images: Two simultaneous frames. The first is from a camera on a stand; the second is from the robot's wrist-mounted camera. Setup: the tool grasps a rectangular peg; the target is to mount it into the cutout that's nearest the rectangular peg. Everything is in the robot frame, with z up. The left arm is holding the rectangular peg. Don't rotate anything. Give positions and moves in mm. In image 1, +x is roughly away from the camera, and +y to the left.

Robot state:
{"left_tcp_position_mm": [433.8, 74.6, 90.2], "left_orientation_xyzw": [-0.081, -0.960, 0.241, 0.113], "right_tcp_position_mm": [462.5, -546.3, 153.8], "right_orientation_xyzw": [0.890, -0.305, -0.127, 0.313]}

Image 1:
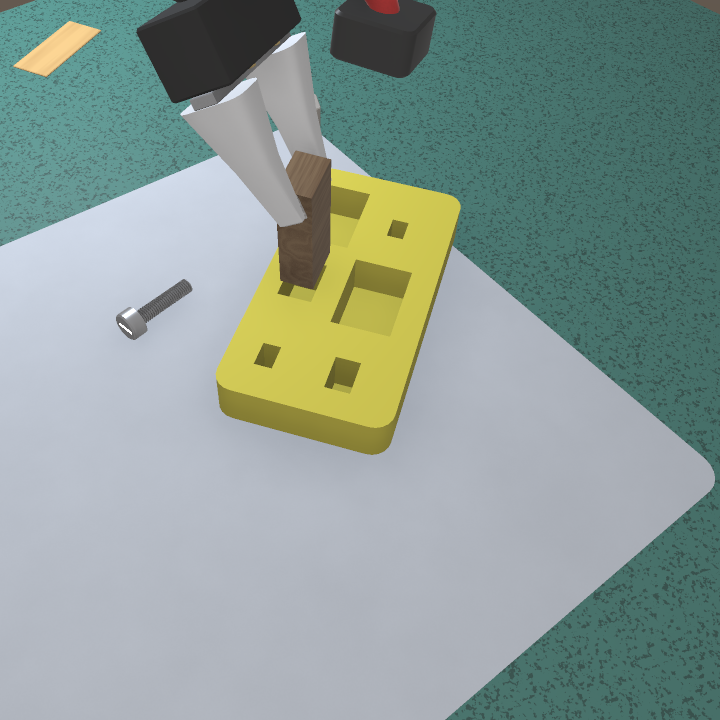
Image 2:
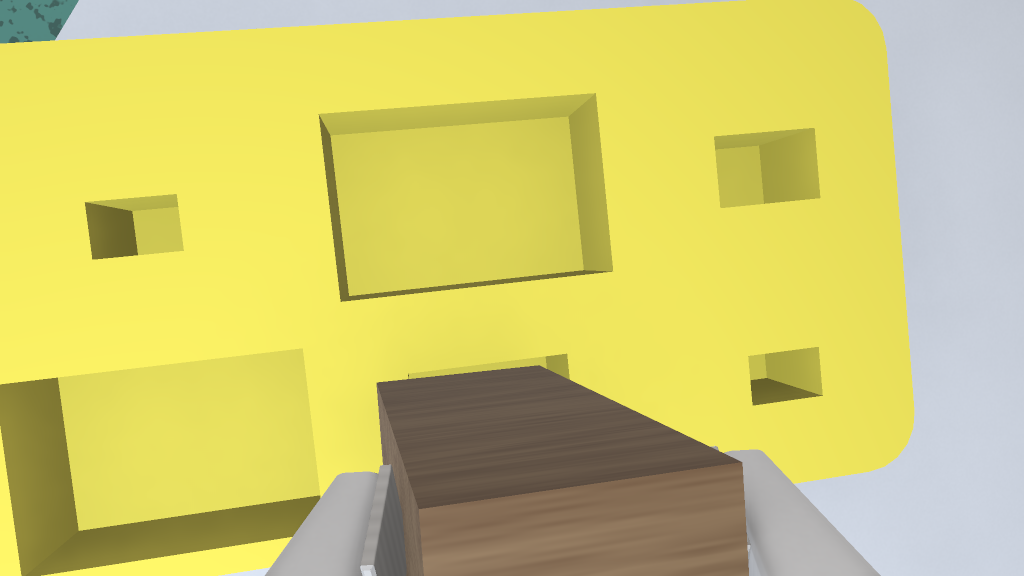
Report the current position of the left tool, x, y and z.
[433.8, 74.6, 90.2]

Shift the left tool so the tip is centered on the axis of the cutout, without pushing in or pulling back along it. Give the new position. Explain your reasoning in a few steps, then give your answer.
Now at [433.8, 74.6, 90.2]
Move by [-6.8, 1.0, 0.0]
x: 433.8 - 6.8 = 427.0
y: 74.6 + 1.0 = 75.6
z: 90.2 + 0.0 = 90.2
Answer: [427.0, 75.6, 90.2]

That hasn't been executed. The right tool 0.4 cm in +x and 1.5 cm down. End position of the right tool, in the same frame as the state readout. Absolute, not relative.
[466.5, -546.3, 138.8]
